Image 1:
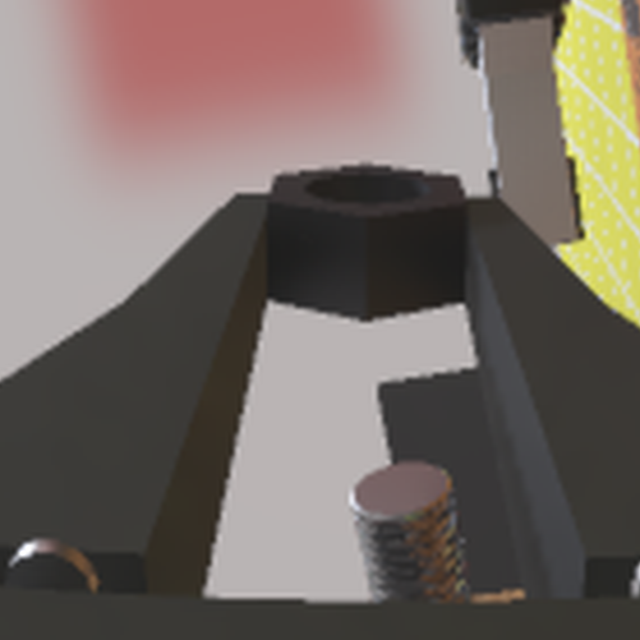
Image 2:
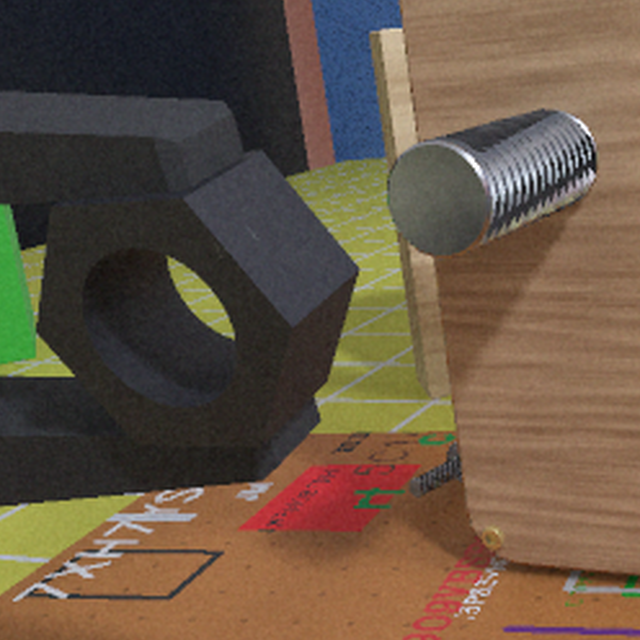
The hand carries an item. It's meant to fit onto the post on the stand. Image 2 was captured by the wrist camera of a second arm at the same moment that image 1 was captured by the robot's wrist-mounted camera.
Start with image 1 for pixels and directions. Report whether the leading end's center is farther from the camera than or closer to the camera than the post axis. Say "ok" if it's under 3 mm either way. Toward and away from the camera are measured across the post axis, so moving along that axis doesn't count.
closer
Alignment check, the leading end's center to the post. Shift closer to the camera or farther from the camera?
farther
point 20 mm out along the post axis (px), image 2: [350, 231]
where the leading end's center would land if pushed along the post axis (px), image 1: [408, 502]
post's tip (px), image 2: [436, 200]
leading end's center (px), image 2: [236, 272]
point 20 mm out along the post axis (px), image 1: [376, 371]
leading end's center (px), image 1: [366, 285]
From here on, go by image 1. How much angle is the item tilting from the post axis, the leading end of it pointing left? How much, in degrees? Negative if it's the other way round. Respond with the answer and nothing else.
11
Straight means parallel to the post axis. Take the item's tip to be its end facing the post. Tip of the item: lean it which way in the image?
Right
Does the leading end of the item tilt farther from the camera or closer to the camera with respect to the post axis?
closer
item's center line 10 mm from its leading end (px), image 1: [367, 214]
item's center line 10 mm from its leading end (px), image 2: [180, 313]
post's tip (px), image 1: [399, 487]
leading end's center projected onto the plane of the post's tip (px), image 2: [408, 210]
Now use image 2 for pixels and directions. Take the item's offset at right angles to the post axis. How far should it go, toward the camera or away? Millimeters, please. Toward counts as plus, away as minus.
+4.5 mm
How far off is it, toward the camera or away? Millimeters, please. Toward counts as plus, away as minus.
-4.5 mm
